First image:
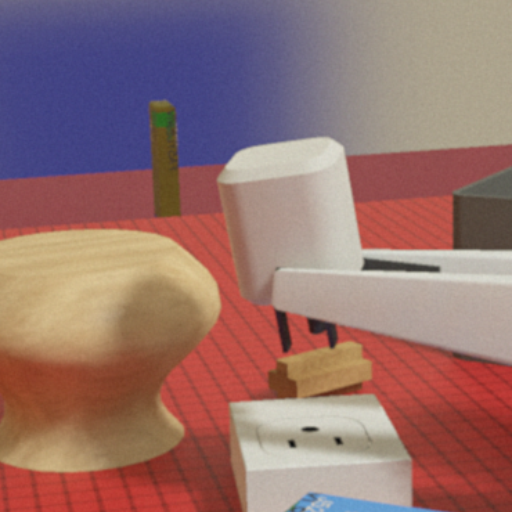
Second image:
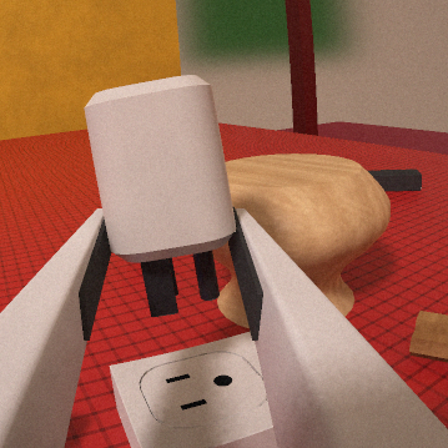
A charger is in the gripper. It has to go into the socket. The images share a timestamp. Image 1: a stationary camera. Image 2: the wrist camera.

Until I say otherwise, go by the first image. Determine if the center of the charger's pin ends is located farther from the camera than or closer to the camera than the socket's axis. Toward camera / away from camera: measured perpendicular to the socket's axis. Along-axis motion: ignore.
Closer
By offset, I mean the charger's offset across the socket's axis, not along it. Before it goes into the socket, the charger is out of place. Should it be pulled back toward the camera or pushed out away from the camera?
Pushed out
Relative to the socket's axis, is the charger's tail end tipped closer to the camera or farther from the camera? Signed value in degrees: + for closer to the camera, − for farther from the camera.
+4
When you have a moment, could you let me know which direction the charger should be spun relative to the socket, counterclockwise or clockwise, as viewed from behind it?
Counterclockwise
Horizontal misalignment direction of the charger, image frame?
right
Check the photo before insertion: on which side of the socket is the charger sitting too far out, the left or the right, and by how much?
The right, 1.1 mm
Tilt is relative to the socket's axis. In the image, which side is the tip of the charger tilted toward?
Right
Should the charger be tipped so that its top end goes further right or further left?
right
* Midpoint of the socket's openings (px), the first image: (312, 436)
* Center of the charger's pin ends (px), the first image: (314, 340)
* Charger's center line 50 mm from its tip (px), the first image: (280, 161)
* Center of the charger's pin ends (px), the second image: (186, 302)
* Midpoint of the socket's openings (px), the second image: (203, 386)
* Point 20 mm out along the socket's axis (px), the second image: (199, 326)
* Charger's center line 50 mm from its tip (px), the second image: (149, 97)
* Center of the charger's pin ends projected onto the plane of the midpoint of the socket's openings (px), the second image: (193, 390)
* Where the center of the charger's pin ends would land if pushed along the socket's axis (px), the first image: (316, 439)
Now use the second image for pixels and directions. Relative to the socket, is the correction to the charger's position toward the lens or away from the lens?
Away from the lens
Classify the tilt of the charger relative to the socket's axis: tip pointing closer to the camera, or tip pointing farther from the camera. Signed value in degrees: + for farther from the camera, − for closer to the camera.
-8
